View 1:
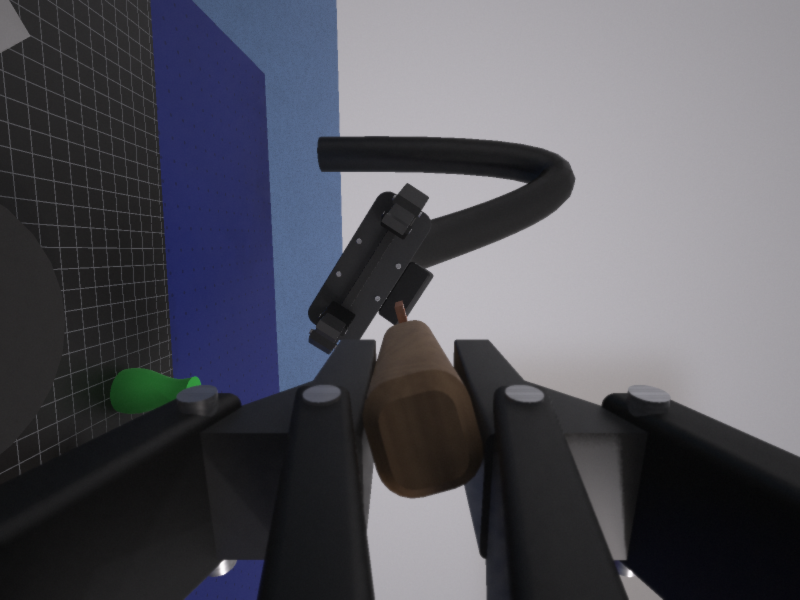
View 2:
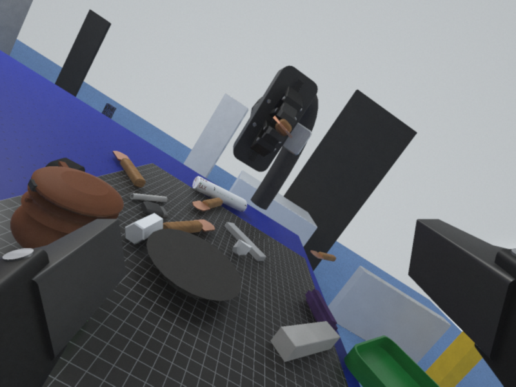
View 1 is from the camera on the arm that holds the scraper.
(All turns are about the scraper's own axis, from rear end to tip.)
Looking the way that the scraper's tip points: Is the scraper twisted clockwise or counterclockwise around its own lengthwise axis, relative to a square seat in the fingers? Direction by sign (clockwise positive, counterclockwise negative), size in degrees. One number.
-15
